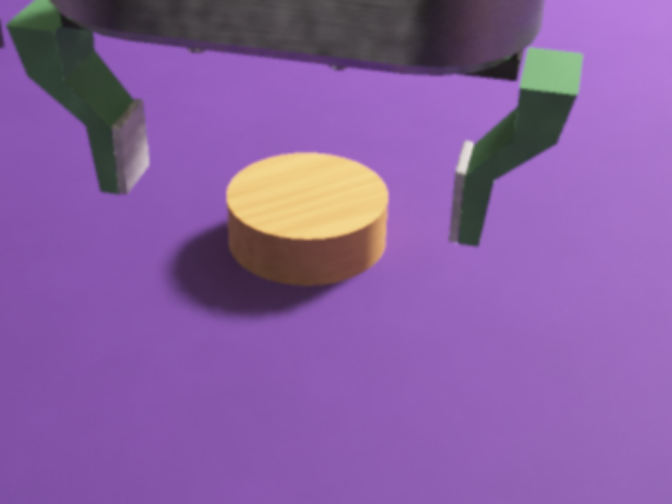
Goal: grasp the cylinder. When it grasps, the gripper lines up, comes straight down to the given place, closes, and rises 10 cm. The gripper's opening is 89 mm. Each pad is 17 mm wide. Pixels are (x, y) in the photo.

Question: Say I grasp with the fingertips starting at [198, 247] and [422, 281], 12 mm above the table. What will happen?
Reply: A finger catches its edge, and pushes it aside.
